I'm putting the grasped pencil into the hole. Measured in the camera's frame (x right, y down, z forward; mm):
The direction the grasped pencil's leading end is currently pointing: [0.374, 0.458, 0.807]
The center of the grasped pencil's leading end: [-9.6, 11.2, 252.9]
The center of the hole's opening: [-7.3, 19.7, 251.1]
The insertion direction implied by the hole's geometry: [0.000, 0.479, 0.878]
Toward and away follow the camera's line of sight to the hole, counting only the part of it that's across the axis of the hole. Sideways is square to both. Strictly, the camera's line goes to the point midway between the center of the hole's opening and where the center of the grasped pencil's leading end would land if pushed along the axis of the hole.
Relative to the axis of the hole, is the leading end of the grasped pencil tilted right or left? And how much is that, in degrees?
22° right

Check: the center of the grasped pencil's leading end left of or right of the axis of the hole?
left

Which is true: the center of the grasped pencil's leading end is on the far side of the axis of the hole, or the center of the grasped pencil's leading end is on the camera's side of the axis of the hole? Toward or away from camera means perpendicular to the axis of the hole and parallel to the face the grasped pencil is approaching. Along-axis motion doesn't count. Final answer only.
far side

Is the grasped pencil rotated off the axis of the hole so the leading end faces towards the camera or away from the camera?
towards
